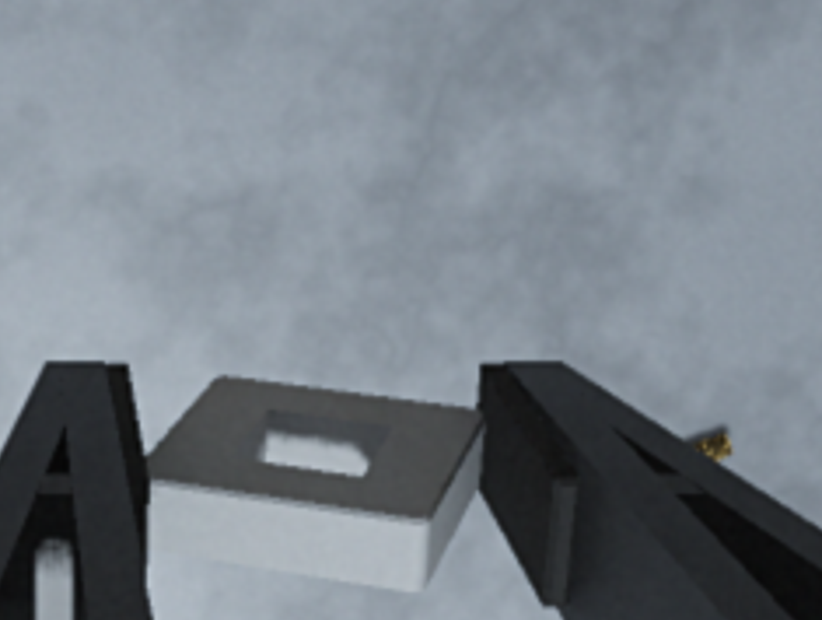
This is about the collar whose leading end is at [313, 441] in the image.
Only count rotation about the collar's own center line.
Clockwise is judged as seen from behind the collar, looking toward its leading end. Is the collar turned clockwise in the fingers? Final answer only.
no
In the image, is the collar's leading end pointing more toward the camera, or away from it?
toward
